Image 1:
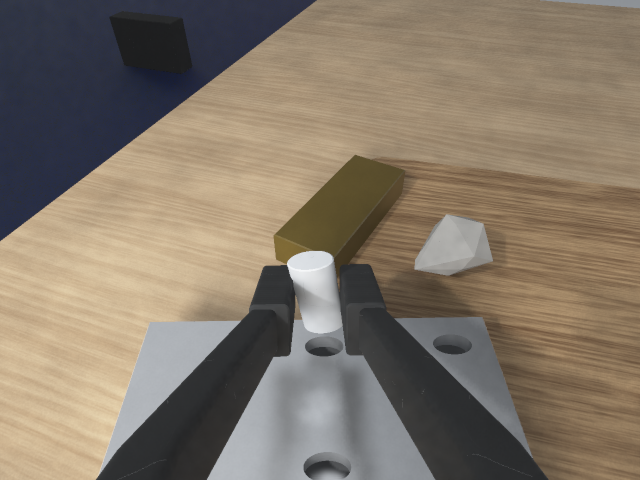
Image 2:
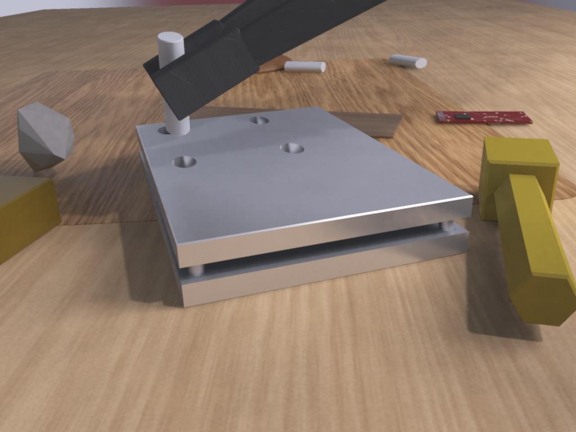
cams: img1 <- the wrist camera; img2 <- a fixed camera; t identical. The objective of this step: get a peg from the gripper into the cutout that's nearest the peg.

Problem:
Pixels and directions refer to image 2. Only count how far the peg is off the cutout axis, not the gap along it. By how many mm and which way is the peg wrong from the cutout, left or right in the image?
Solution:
1 mm left

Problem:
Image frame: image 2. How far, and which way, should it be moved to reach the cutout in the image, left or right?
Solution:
1 mm right

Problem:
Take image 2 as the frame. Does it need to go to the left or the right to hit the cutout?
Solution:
right

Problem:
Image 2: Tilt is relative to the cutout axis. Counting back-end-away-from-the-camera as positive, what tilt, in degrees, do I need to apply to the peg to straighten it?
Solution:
8 degrees
